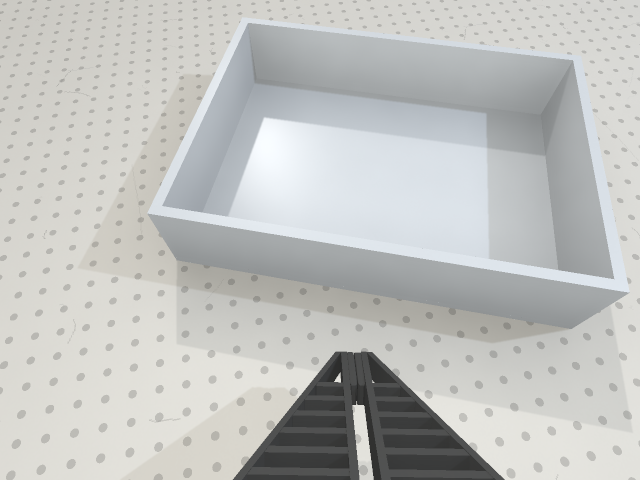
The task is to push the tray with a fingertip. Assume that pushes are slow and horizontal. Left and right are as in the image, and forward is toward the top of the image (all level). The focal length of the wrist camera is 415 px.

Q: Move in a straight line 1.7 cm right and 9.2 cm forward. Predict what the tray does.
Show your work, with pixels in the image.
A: The push goes from [353, 361] to [384, 142].
In the image, it goes mostly up.
The center of mass is at [384, 163]. Projected to the push's height, it's at [389, 141].
The push's line passes through the center of mass.
Pushing up, through the center of mass, slides it with almost no turn.
Answer: It slides along with almost no turn.
